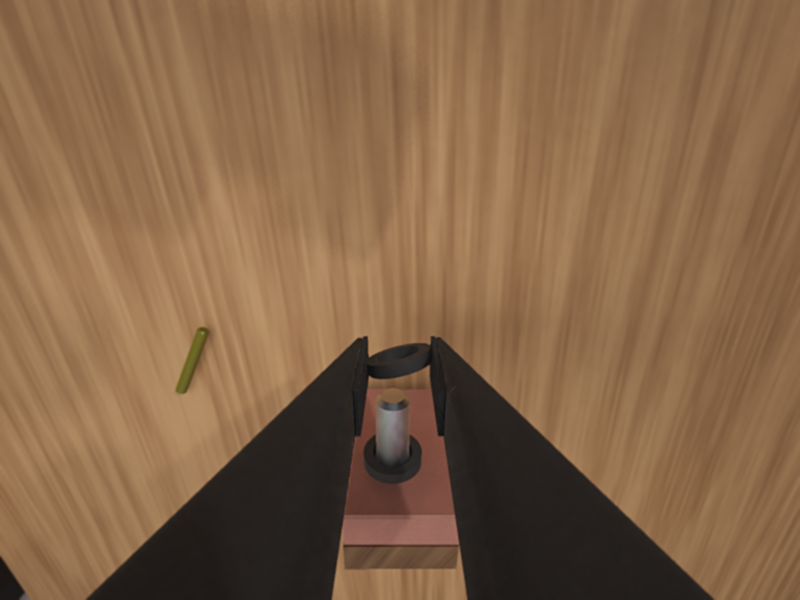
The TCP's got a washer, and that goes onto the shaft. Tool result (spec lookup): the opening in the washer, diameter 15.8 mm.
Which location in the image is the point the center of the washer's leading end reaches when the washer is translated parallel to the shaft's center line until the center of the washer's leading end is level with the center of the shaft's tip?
(400, 398)
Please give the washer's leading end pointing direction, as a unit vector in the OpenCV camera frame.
[0.24, 0.97, 0.11]
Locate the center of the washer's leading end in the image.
(401, 366)
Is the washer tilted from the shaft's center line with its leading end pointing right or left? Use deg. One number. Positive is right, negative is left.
+14
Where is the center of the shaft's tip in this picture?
(393, 395)
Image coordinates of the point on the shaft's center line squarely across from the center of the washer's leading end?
(393, 363)
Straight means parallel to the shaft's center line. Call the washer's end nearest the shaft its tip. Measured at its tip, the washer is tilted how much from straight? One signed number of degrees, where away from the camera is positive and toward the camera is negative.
-16°
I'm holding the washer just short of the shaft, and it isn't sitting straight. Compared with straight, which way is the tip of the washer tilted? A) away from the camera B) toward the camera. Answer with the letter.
B
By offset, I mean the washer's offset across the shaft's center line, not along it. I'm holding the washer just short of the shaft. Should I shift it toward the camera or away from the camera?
I should shift it away from the camera.
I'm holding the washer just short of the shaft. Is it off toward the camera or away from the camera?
It's off toward the camera.
